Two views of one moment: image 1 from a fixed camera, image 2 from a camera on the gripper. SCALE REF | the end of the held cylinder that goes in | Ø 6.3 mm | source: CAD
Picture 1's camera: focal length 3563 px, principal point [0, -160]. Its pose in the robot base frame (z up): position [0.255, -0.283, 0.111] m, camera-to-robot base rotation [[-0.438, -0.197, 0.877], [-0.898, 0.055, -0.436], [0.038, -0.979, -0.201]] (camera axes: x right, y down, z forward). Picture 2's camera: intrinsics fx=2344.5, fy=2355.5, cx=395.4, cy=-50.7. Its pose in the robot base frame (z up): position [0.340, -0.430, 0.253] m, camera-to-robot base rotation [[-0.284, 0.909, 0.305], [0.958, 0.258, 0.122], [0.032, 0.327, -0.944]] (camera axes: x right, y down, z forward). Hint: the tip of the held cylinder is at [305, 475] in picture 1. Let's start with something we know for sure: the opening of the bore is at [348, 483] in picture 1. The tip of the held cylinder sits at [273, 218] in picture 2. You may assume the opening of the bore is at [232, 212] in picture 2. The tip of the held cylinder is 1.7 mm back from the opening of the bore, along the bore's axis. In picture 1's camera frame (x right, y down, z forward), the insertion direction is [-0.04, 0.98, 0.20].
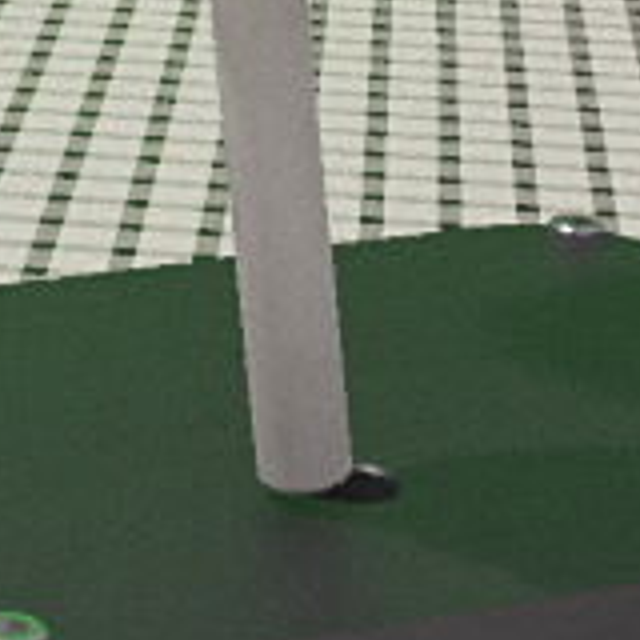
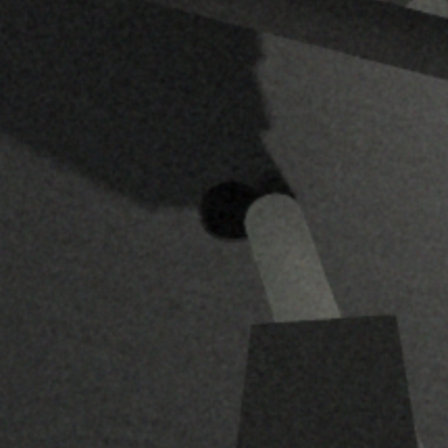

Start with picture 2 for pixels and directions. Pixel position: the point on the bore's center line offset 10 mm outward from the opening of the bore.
[229, 253]
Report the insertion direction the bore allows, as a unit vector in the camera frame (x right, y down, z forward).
[-0.03, -0.33, 0.94]
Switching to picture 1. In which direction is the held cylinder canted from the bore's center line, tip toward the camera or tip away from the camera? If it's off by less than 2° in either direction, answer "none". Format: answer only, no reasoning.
away
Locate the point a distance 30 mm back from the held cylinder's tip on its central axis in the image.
[264, 60]
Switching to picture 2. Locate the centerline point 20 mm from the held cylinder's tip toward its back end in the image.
[304, 309]
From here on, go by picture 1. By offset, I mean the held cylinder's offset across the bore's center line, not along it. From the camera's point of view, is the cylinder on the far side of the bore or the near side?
The near side
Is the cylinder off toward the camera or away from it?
toward
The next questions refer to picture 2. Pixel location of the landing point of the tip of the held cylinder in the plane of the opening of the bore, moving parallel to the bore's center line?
[273, 211]
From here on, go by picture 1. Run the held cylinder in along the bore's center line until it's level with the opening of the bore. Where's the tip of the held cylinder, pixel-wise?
[304, 498]
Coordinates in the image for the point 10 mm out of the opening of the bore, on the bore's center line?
[357, 344]
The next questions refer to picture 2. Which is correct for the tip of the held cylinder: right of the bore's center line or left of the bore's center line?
right
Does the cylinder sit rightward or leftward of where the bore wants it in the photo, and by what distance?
Rightward, 4 mm
